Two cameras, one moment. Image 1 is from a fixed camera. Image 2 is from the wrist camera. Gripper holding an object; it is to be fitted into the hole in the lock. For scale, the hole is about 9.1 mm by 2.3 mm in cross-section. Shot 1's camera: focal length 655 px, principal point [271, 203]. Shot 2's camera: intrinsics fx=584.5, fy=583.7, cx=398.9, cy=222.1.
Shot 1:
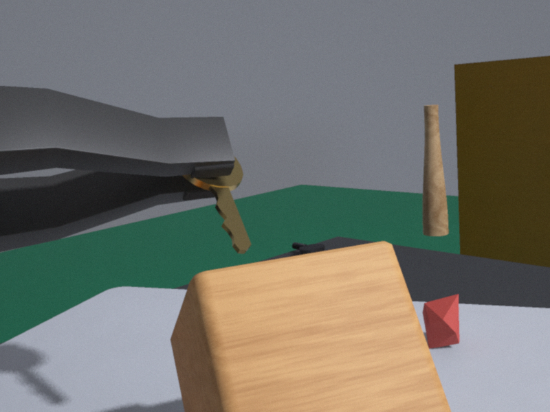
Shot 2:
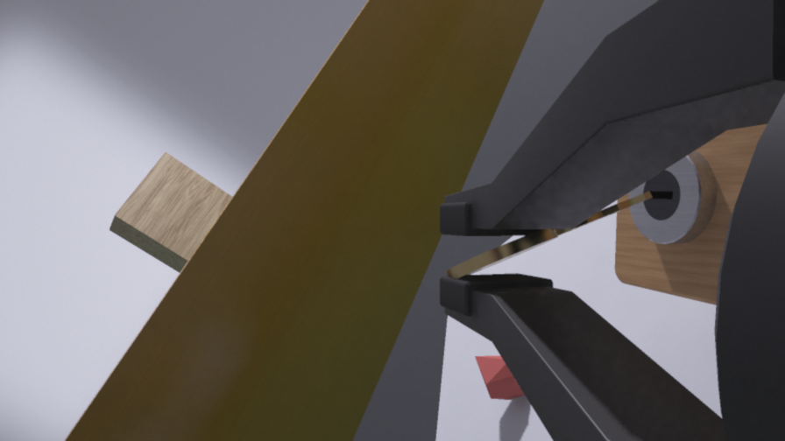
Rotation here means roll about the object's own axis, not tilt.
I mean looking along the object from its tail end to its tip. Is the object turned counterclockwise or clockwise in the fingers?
Counterclockwise

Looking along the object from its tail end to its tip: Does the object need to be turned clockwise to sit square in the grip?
Yes

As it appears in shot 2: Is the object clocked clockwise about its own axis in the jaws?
No
